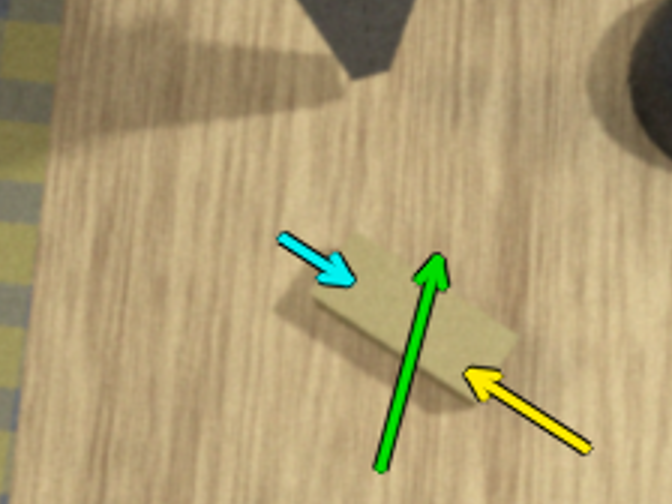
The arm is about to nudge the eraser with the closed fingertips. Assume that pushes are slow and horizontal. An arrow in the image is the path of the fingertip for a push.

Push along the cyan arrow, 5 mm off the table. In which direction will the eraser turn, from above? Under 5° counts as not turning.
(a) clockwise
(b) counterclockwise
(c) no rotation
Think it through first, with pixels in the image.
The push goes from [283, 238] to [348, 280].
In the image, it goes mostly right.
The center of mass is at [414, 321].
The push's line passes through the center of mass.
Pushing right, through the center of mass, slides it with almost no turn.
Answer: c
